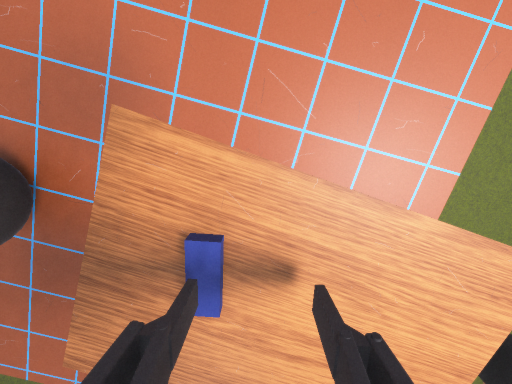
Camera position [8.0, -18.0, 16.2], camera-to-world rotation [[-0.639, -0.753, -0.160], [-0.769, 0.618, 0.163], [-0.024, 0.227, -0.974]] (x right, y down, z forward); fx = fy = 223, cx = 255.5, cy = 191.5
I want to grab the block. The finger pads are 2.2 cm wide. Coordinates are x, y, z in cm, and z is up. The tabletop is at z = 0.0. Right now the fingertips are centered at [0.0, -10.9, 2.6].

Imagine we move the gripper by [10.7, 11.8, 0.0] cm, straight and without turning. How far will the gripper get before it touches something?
All the way
